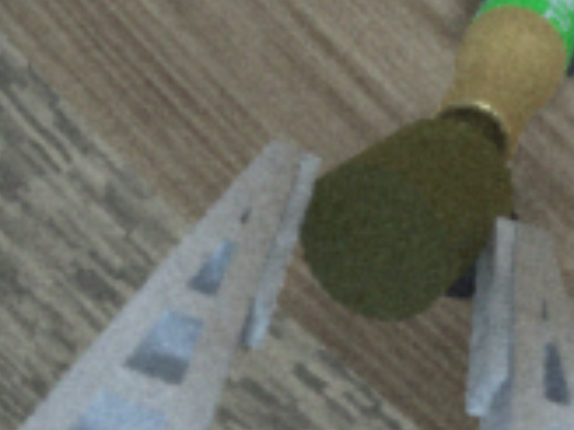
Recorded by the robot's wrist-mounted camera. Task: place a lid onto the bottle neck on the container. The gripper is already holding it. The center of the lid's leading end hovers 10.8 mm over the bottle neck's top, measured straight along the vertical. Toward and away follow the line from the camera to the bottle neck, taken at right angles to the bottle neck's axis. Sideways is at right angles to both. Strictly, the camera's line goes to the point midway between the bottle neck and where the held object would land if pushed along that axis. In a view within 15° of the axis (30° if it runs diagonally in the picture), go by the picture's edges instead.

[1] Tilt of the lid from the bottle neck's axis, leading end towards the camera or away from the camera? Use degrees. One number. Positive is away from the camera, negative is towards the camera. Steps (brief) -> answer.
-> Leading end at (445, 187)
20 mm back along its center line: (380, 238)
If it were straight, that would be at (396, 280)
The difference has a component of 25.0 px towards the camera
At about 5.72 px/mm, that's 25.0 / 5.72 = 4.4 mm
Its back end leans asin(4.4 / 20) = 13° that way, so its leading end points away from the camera
=> 13

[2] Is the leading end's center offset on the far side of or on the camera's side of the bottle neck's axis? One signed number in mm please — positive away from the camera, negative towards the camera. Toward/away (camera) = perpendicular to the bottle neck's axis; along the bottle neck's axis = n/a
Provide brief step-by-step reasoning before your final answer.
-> Leading end at (445, 187), bottle neck at (470, 139)
Gap along the axis ≈ 10.8 mm
Pushed straight on, it lands at (467, 144)
Its miss has a component of 5.7 px away from the camera
Scale that way ≈ 5.44 px/mm
Offset = 5.7 / 5.44 = 1.0 mm
=> 1.0

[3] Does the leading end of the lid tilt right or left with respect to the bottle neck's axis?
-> Right
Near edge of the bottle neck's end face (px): (487, 107)
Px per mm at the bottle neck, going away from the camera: 5.5
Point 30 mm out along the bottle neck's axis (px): (401, 271)
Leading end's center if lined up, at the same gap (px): (448, 182)
